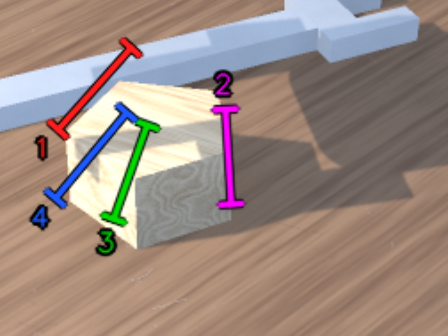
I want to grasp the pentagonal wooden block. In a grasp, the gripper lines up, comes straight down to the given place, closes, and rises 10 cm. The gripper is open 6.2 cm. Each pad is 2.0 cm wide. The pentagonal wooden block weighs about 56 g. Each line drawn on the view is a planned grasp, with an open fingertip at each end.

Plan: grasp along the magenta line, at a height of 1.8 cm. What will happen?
It's held firmly, and lifts cleanly.
